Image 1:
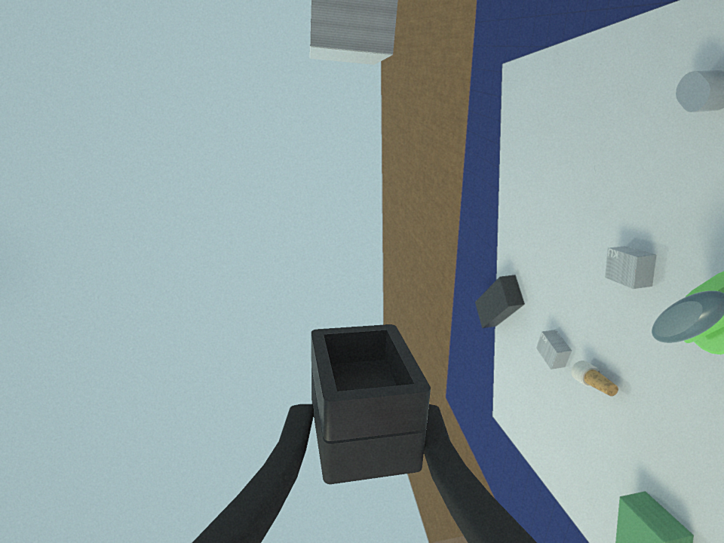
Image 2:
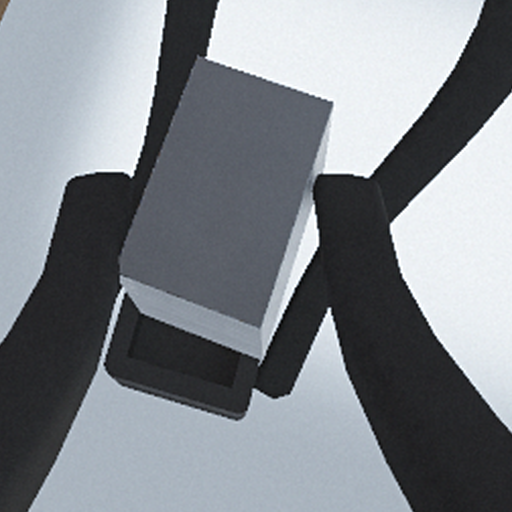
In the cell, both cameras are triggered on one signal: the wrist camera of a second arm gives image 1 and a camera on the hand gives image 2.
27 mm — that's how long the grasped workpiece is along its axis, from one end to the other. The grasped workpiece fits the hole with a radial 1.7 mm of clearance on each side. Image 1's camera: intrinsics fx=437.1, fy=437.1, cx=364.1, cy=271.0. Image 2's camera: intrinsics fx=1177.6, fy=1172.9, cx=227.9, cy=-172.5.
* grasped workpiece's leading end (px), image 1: [346, 57]
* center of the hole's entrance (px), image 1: [364, 357]
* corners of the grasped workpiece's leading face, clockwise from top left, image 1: [310, 46], [392, 55], [374, 64], [309, 58]
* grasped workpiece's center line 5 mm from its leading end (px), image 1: [348, 28]
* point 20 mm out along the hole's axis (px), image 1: [368, 283]
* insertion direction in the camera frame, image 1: [-0.04, 0.93, 0.36]
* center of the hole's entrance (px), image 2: [200, 292]
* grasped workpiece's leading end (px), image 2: [235, 239]
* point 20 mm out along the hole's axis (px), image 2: [198, 273]
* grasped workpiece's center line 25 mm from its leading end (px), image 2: [228, 189]
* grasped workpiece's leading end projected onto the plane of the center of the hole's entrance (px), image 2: [230, 314]
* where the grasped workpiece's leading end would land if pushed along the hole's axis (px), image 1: [341, 354]
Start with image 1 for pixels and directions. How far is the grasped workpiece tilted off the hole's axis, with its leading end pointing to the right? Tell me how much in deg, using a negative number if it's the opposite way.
-2.3
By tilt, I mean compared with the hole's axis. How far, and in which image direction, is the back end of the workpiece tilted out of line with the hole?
2.3° to the right
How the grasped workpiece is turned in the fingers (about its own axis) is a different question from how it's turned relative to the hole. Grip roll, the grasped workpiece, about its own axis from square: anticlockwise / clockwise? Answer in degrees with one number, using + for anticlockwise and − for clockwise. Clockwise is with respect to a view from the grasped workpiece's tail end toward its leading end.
-19.8
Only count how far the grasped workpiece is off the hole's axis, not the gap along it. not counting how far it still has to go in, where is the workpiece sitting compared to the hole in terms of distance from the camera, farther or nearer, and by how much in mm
farther, 0.8 mm
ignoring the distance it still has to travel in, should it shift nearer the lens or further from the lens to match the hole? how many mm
nearer the lens, 0.8 mm
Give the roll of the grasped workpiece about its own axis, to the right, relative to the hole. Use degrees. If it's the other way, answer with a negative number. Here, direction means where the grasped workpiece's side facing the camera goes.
-4.7
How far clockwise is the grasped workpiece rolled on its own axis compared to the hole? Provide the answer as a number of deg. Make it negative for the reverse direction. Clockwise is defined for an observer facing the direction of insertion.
4.7
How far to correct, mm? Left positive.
-6.0 mm
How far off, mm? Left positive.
6.0 mm
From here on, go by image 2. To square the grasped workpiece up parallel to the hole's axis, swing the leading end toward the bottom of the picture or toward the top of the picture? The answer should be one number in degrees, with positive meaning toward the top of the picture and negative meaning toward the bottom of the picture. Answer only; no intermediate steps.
0.7
